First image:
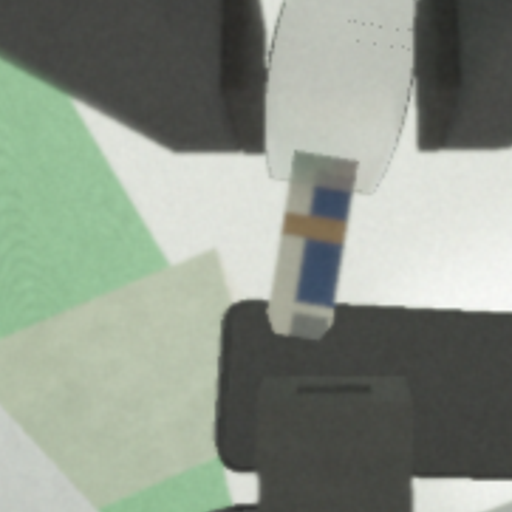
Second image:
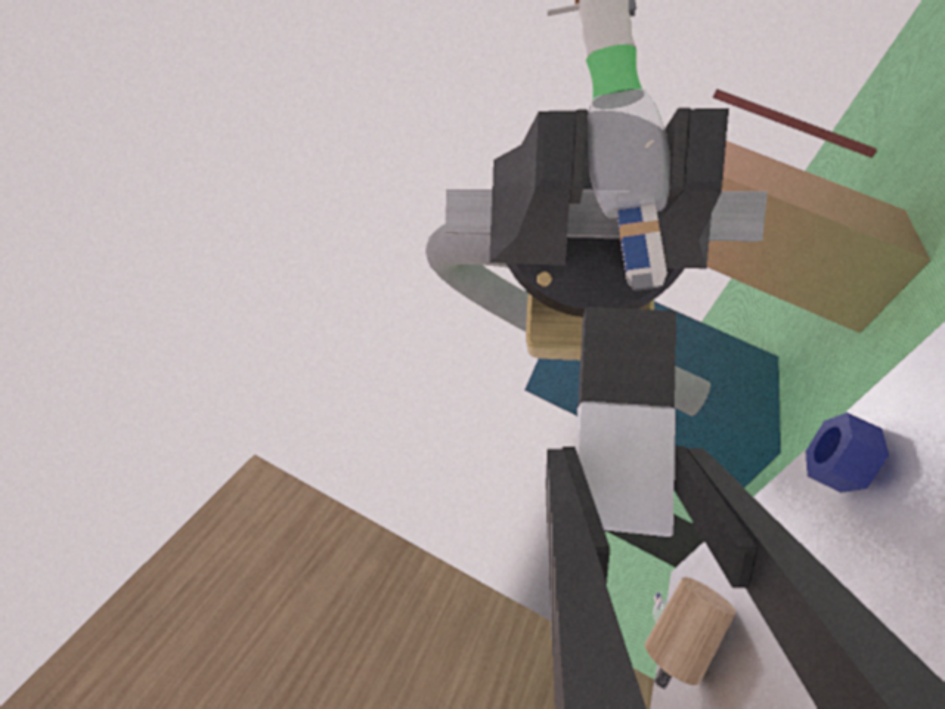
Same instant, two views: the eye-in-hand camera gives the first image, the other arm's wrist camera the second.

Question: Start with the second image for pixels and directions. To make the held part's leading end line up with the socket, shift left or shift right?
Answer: left
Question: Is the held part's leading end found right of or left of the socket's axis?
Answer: right
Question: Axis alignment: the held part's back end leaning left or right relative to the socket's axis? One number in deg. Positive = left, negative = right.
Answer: 10
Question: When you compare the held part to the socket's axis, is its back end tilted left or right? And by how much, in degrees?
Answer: left, 10°
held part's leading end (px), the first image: (297, 335)
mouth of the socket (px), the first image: (334, 389)
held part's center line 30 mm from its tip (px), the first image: (346, 32)
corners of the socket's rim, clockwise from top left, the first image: (297, 385), (370, 385), (371, 392), (296, 393)
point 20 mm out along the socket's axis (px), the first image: (331, 184)
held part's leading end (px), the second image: (648, 287)
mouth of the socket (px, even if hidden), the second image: (626, 316)
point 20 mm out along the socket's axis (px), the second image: (629, 209)
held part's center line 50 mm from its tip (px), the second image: (608, 40)
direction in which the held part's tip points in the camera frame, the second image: [0.09, 0.98, -0.19]
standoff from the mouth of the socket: 5.3 mm
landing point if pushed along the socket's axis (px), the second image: (647, 317)
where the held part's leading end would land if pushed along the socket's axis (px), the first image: (297, 389)
